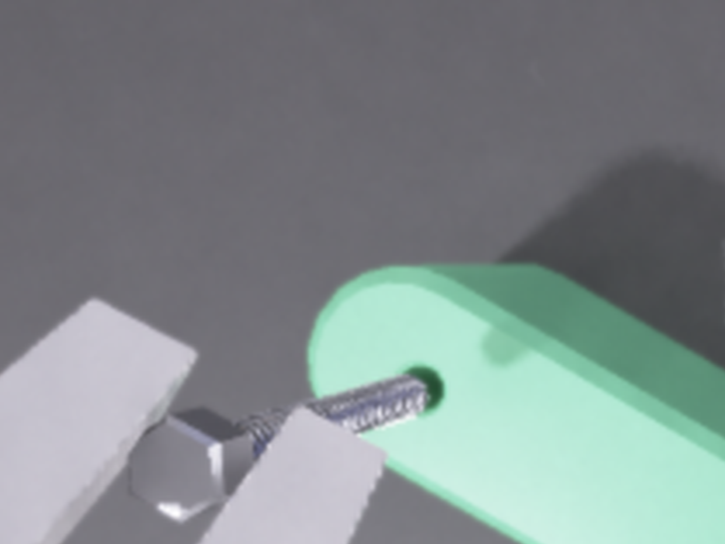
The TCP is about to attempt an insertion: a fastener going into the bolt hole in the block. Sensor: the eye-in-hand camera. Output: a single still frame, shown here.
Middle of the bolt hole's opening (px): x=418, y=388
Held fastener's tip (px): x=406, y=395
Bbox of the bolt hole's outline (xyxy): [395, 365, 442, 412]
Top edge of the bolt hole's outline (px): x=412, y=366
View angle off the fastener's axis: 29 deg
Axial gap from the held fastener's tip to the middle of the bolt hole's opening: 8.1 mm
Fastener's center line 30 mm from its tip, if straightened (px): x=177, y=445
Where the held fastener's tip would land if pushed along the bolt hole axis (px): x=449, y=385

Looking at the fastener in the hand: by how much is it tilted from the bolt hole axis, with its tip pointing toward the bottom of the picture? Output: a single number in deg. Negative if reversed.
-3

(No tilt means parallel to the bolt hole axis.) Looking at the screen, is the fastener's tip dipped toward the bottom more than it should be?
No

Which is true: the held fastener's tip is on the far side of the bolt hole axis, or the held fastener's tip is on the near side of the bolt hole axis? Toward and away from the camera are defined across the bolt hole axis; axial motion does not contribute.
Near side

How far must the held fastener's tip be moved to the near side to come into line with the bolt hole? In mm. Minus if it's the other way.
-2.9

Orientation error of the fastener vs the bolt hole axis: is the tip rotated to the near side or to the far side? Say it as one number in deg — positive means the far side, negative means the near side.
-1

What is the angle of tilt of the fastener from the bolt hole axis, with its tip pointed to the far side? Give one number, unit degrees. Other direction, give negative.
-1
